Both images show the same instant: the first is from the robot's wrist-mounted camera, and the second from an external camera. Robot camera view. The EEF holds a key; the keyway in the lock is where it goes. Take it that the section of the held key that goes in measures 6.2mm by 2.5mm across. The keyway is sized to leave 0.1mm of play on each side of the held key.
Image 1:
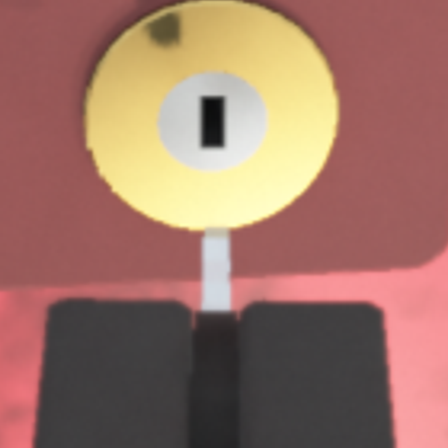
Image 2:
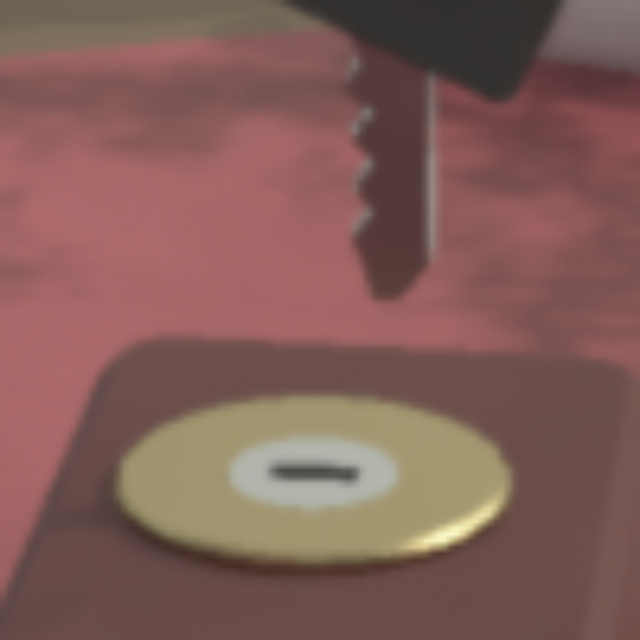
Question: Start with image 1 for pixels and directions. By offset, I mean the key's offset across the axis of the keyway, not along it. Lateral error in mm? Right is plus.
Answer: -1.4 mm
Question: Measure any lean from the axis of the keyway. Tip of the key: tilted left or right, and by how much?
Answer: Right by 5°
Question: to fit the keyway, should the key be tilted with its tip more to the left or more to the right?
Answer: left
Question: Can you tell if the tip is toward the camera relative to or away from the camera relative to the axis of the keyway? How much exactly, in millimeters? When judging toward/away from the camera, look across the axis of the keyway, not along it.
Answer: Away, 5.3 mm
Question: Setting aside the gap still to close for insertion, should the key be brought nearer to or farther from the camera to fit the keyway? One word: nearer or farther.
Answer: nearer
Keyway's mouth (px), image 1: [212, 122]
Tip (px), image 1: [216, 233]
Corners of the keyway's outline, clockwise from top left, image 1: [199, 96], [225, 95], [225, 148], [200, 149]
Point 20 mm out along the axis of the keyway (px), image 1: [228, 214]
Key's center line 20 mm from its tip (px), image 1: [215, 353]
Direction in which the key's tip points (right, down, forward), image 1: [0.00, -0.47, 0.88]
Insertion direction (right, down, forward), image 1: [-0.08, -0.47, 0.88]
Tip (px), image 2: [388, 293]
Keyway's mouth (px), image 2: [313, 472]
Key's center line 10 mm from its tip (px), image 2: [387, 165]
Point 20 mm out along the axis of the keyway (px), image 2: [313, 214]
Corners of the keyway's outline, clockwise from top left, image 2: [271, 462], [360, 467], [355, 482], [266, 478]
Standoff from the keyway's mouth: 14.6 mm
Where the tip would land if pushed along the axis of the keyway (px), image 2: [387, 480]
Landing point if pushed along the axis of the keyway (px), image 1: [206, 166]
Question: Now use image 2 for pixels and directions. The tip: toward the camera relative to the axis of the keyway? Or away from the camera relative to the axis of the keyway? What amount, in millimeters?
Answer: Toward, 1.4 mm
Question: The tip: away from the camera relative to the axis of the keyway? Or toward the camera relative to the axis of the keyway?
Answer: Toward
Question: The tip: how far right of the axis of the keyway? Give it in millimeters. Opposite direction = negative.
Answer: 5.3
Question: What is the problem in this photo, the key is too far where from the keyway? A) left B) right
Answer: B
